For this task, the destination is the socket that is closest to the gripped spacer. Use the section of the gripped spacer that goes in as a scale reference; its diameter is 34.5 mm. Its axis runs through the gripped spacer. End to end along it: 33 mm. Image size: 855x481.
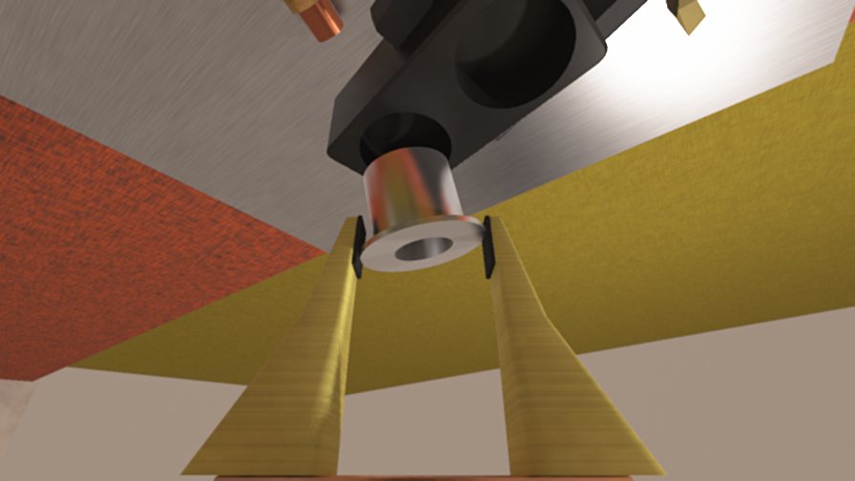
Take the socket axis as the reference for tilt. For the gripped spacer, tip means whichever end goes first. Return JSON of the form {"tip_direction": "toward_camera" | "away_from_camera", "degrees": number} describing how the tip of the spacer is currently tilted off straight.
{"tip_direction": "toward_camera", "degrees": 10}
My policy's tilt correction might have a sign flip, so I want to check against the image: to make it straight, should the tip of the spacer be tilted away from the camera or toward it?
The tip should be tilted away from the camera.
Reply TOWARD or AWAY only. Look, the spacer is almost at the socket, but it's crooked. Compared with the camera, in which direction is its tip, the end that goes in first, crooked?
TOWARD
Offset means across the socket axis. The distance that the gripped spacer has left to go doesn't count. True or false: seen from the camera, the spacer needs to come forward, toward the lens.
True
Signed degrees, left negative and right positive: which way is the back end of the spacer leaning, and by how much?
+10°
